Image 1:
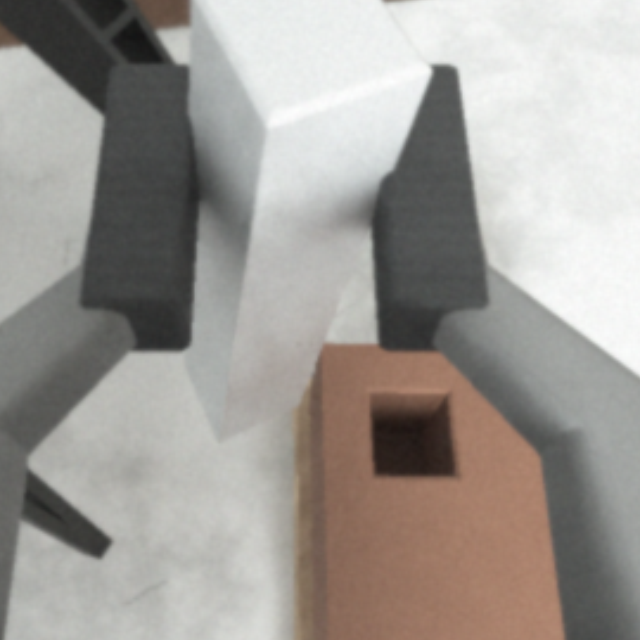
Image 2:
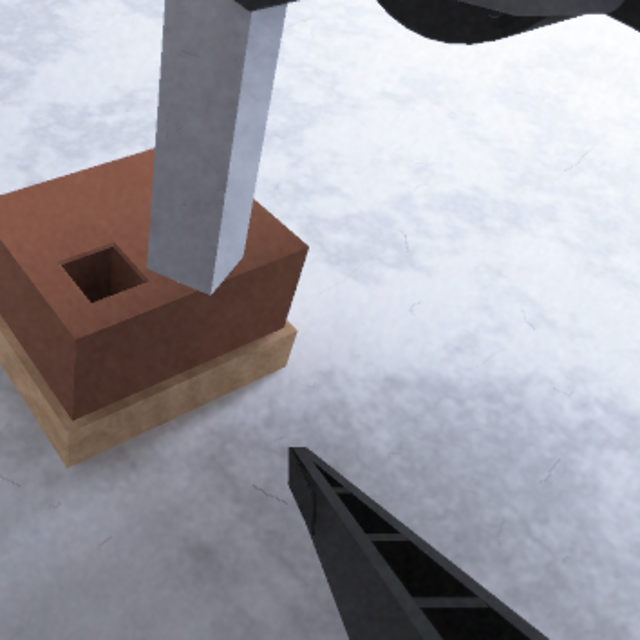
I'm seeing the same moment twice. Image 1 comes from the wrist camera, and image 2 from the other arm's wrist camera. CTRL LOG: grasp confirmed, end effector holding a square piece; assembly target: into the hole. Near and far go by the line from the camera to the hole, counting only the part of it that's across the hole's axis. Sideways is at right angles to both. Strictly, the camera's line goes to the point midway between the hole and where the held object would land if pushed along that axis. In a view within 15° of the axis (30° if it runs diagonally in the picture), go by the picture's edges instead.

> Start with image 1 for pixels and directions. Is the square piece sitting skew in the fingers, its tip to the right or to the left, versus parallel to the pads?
Left

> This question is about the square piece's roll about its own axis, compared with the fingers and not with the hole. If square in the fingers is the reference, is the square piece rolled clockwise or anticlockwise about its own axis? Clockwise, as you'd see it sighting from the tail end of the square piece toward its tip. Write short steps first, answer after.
Across its tip, its midline runs from [203, 401] to [276, 368]
Square in the fingers, that would run from [200, 383] to [280, 386]
So it's rolled about 26° anticlockwise
Answer: Anticlockwise

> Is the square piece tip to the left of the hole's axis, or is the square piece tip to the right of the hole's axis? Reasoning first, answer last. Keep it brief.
Tip at [240, 384], hole at [412, 432]
Gap along the axis ≈ 29.5 mm
Pushed straight in, it lands at [239, 431]
Its miss has a component of 163.8 px to the left
Scale that way ≈ 5.21 px/mm
Offset = 163.8 / 5.21 = 31.4 mm
Answer: Left

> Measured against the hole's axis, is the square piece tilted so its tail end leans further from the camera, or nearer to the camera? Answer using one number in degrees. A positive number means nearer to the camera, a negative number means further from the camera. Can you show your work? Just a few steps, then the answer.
If it were straight, the square piece would be seen about 17° from end-on
It's seen about 18° from end-on
Its tail end leans 18 - 17 = 1° further from the camera, so its tip points nearer to the camera
Answer: -1

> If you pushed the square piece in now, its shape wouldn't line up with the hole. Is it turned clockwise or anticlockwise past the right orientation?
It's turned anticlockwise past it.

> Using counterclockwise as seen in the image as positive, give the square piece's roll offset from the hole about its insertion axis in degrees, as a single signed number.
26

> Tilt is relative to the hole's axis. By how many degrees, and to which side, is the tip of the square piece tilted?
3° to the left

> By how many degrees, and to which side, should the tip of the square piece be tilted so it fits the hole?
3° to the right

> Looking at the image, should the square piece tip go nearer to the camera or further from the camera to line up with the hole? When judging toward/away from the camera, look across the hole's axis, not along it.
Further

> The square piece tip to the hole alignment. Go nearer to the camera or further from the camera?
Further
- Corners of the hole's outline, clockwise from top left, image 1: [369, 391], [448, 392], [456, 475], [374, 474]
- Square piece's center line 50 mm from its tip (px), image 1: [266, 251]
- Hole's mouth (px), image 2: [102, 271]
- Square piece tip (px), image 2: [195, 264]
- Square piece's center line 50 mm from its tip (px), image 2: [224, 26]
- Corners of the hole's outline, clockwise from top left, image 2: [60, 262], [113, 244], [145, 280], [91, 301]
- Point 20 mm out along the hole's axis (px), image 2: [106, 210]
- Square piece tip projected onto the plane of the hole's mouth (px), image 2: [178, 359]

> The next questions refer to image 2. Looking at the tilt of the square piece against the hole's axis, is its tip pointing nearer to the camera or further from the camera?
Nearer

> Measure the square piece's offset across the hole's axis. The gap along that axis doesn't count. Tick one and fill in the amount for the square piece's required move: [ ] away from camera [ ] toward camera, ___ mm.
Away from camera, 26.8 mm
